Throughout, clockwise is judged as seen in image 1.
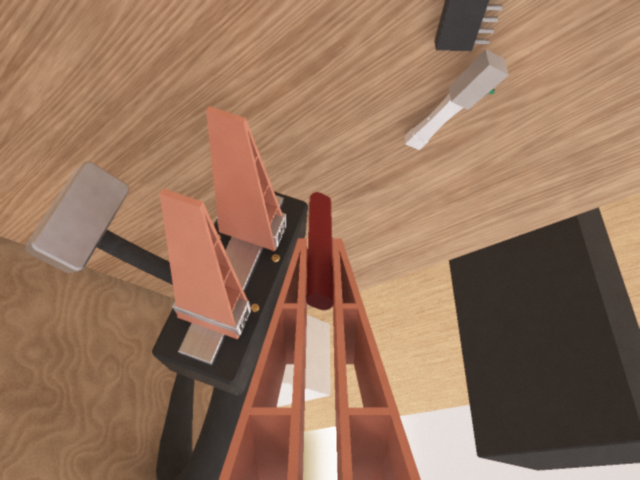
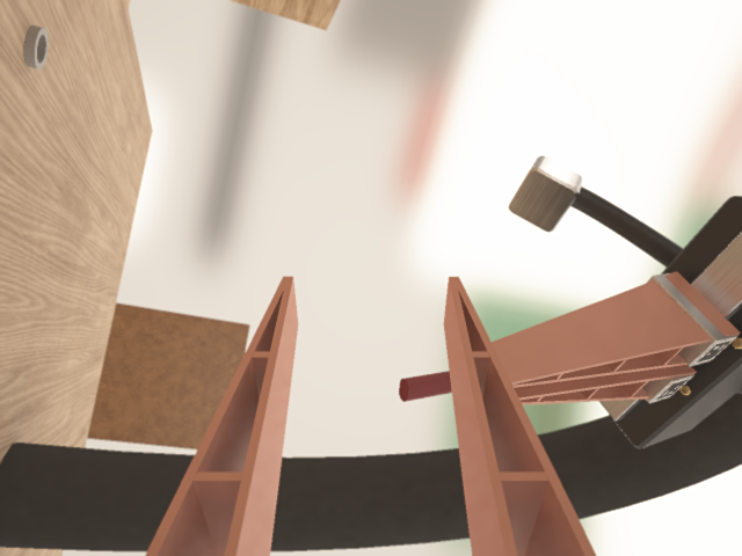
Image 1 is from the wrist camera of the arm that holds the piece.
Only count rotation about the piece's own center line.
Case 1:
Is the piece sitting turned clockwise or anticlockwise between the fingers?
Clockwise
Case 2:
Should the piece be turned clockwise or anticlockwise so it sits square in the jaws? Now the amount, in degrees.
30° anticlockwise
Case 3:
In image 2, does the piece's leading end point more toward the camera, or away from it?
Toward
